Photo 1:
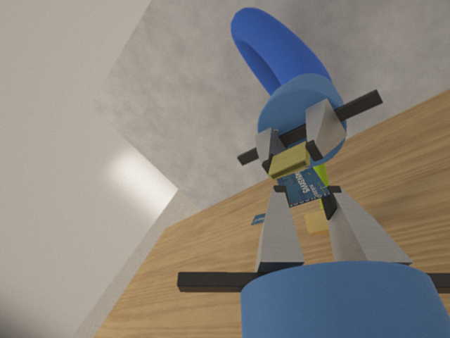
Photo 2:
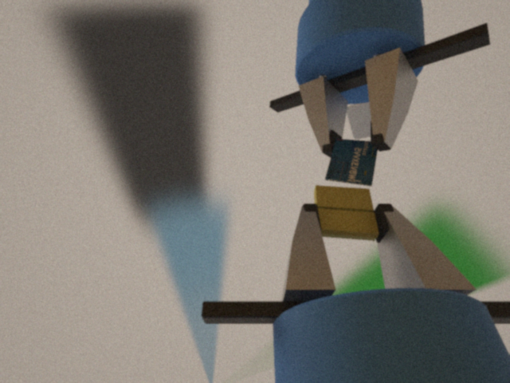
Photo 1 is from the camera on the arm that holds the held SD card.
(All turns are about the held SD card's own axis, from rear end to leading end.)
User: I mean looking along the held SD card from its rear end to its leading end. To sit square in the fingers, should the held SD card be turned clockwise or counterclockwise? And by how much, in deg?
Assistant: Clockwise, 23°
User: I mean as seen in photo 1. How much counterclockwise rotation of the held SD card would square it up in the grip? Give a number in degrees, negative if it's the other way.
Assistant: -23
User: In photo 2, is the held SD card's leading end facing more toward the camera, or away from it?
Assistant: Toward
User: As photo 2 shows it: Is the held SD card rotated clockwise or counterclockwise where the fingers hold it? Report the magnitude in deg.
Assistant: Clockwise, 23°
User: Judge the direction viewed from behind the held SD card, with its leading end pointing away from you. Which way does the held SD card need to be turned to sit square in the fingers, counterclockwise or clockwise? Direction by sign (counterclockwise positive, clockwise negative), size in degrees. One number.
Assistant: -23
